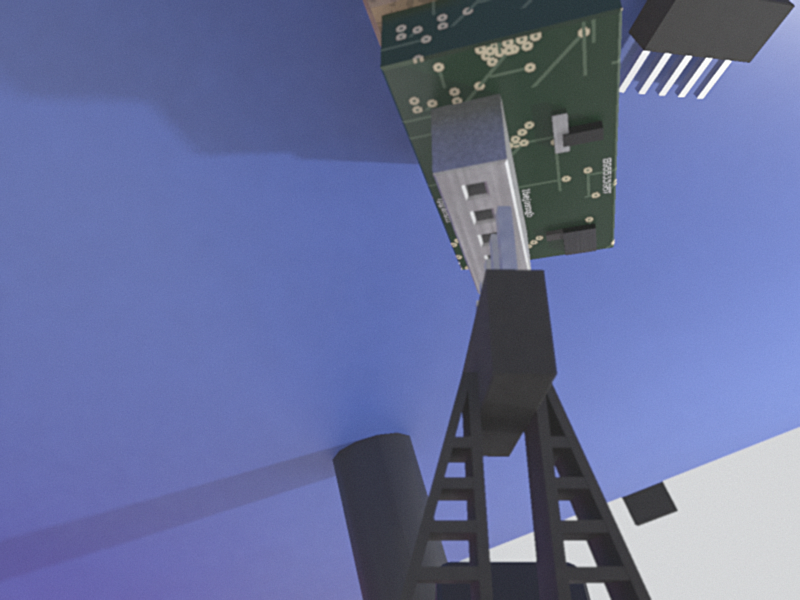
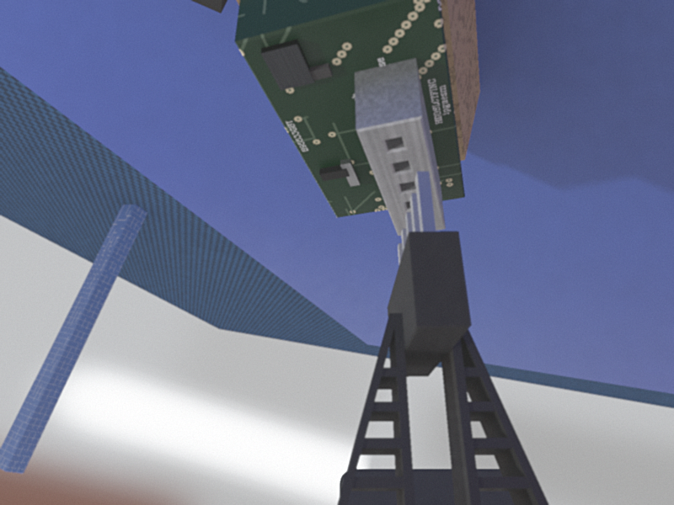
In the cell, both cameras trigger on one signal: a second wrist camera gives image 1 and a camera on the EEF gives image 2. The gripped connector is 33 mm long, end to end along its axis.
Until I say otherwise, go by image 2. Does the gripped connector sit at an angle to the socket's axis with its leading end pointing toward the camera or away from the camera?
toward
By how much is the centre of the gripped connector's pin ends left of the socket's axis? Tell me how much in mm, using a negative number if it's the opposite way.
-0.2
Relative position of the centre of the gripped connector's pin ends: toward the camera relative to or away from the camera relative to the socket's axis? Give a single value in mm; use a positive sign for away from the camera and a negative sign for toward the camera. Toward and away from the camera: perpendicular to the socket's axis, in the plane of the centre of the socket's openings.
+1.4
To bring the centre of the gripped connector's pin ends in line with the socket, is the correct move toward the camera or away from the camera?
toward
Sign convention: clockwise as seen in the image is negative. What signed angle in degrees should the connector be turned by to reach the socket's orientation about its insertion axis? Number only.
17
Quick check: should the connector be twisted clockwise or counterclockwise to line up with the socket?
counterclockwise
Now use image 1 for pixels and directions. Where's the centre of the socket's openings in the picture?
[490, 239]
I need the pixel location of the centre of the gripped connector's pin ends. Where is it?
[490, 262]
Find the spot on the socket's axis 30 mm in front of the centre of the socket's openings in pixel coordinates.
[501, 377]
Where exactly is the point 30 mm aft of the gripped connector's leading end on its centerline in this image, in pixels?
[501, 408]
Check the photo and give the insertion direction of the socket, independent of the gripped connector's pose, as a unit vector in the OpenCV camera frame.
[0.00, -0.88, 0.48]
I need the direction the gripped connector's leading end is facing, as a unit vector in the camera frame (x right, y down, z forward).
[0.02, -0.86, 0.51]
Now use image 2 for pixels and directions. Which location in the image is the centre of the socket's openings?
[407, 187]
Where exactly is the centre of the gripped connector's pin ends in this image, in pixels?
[411, 214]
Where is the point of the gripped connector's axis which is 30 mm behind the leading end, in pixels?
[423, 343]
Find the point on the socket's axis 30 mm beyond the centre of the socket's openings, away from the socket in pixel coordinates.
[418, 309]
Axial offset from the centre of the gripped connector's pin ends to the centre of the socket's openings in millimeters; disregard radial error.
6.4 mm
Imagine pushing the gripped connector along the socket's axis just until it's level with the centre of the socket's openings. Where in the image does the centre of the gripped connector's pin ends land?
[409, 191]
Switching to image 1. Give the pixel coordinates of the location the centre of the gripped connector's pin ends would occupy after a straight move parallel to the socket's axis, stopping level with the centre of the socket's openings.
[488, 235]
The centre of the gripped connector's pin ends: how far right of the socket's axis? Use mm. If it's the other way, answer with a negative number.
-0.2
